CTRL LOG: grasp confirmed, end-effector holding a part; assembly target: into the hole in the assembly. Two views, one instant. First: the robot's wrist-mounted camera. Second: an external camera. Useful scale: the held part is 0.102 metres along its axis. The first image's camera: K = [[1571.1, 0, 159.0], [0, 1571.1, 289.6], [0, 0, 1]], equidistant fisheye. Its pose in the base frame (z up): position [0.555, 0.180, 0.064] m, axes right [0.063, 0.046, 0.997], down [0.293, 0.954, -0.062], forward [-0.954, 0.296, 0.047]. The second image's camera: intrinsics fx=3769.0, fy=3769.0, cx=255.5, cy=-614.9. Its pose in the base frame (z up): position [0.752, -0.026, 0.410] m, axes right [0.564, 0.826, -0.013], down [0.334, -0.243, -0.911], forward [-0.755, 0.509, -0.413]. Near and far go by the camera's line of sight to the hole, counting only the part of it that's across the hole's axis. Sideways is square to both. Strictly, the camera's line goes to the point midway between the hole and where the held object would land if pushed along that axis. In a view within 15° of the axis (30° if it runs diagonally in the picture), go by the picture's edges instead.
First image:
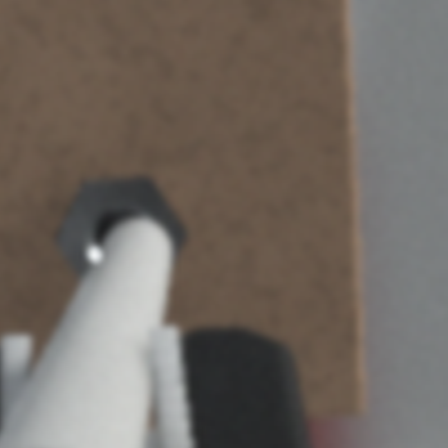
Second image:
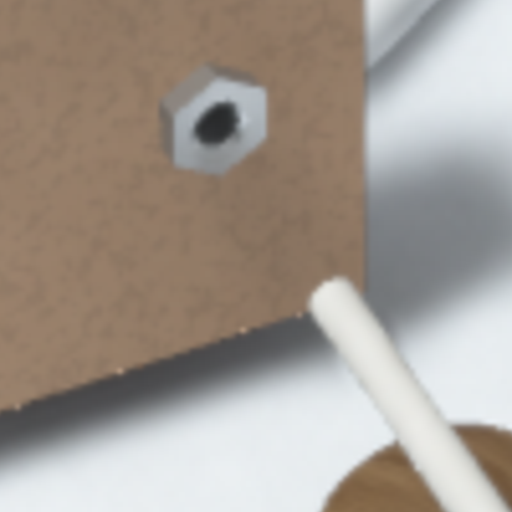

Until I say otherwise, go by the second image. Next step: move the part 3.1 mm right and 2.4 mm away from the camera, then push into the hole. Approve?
Not yet. Swing the part's tail end 3° right and 3° towards the camera, pivoting on its tip. Then make that move, and push it straight in.
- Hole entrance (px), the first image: (121, 238)
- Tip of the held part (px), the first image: (137, 253)
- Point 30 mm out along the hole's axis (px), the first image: (130, 269)
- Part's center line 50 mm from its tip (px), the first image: (112, 329)
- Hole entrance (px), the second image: (219, 127)
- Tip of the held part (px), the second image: (332, 298)
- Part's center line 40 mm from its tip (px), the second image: (462, 487)
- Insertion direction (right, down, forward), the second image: [-0.44, -0.37, 0.82]
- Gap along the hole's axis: 45.1 mm
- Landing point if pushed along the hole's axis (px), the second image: (197, 131)
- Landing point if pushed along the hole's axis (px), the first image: (123, 209)
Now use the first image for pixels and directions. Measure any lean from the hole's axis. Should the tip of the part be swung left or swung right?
It should be swung left.
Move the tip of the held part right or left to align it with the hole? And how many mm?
Left, 0.3 mm
